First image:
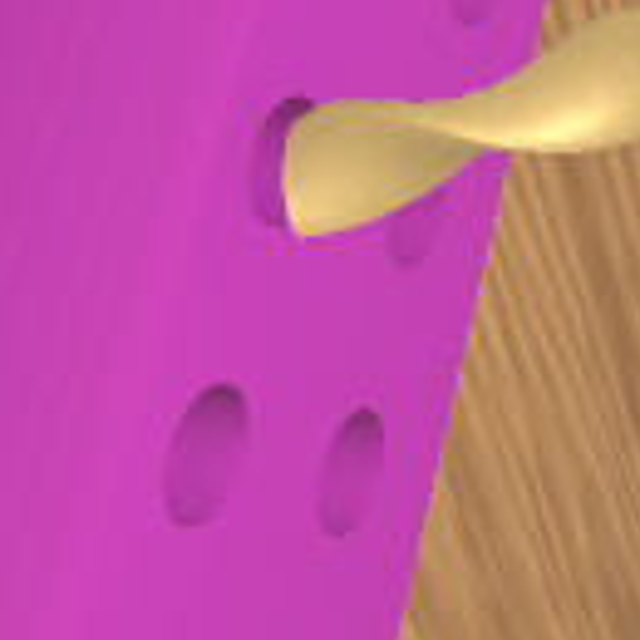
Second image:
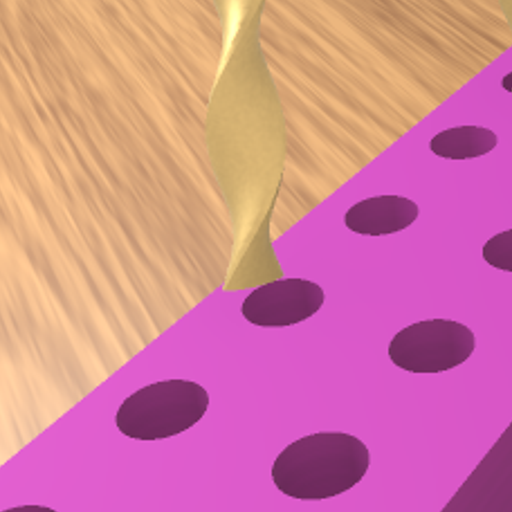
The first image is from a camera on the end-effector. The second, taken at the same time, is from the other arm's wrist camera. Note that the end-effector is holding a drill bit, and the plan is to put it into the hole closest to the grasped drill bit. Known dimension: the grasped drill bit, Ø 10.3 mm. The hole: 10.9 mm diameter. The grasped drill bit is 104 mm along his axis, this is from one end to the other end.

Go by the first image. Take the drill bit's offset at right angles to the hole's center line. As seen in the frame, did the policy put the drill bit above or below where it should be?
Below

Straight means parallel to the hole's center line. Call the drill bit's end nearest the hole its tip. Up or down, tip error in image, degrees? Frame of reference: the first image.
Down 20°

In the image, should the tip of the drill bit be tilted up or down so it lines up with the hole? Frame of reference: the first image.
up

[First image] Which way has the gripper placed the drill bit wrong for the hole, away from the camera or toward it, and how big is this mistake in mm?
Toward the camera, 3.2 mm.

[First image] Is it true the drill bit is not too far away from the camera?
Yes
